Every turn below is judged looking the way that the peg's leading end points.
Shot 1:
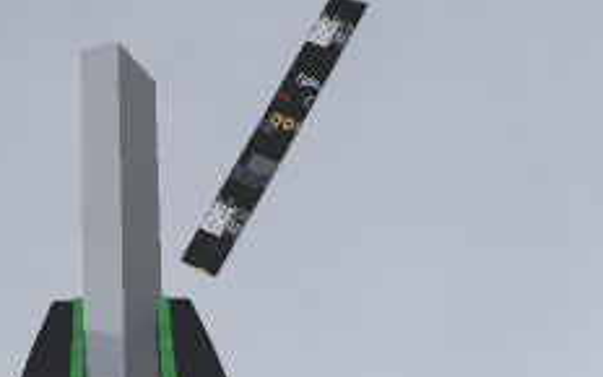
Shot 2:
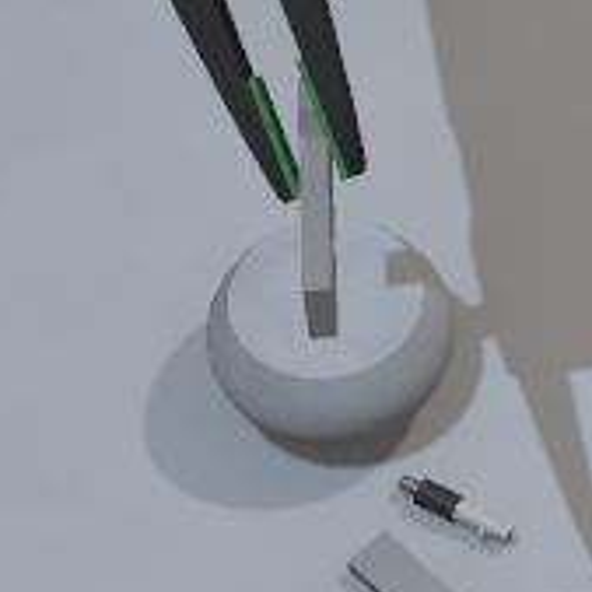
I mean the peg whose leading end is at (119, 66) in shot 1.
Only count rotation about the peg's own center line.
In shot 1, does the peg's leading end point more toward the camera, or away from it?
away
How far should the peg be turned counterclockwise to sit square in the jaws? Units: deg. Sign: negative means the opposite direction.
-23
